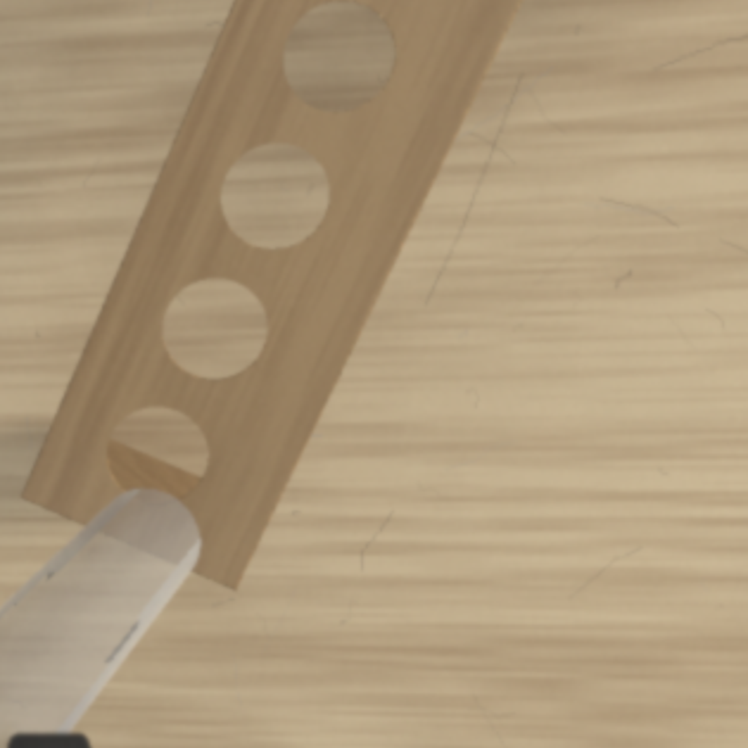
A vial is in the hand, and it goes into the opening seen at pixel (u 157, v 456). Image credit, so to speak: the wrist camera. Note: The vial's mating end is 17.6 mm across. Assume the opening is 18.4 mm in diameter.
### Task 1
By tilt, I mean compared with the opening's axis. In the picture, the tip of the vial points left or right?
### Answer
right
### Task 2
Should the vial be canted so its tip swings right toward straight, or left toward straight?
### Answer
Left
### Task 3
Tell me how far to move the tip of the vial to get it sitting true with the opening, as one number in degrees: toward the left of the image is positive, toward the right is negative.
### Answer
13°
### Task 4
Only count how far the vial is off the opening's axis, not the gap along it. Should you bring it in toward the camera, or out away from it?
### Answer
In toward the camera
